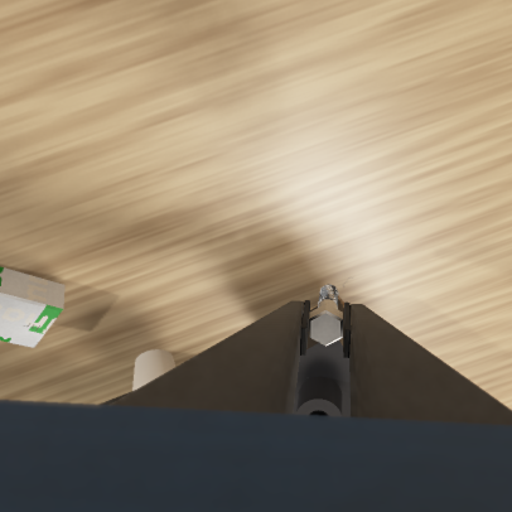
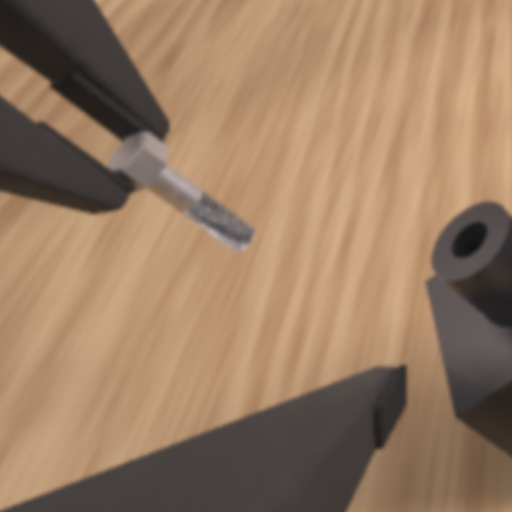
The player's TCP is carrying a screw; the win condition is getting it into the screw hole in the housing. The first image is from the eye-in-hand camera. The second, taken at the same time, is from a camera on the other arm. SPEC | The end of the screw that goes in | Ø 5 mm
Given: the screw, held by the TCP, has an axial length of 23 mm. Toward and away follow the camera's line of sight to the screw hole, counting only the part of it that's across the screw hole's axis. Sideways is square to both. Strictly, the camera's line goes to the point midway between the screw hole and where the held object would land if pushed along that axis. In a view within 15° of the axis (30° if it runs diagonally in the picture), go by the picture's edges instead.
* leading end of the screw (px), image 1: (329, 292)
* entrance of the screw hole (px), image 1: (318, 419)
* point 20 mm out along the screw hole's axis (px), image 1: (315, 462)
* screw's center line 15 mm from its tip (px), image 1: (327, 314)
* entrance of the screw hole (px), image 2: (469, 239)
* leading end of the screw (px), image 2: (245, 239)
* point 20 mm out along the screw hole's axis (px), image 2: (377, 154)
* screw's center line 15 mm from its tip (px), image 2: (170, 186)
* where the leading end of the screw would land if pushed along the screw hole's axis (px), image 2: (278, 264)
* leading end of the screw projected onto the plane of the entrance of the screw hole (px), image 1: (329, 282)
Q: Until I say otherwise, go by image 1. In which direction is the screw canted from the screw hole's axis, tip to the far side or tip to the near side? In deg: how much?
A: 0.0 degrees
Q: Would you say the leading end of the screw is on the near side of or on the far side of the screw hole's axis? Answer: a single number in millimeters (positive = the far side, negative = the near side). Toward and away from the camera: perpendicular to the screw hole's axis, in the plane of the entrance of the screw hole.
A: -43
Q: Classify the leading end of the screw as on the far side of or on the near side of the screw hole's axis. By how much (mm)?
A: 43 mm to the near side
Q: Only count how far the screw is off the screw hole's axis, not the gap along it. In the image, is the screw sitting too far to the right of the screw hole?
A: Yes
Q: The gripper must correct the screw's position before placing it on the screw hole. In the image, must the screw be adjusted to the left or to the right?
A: To the left
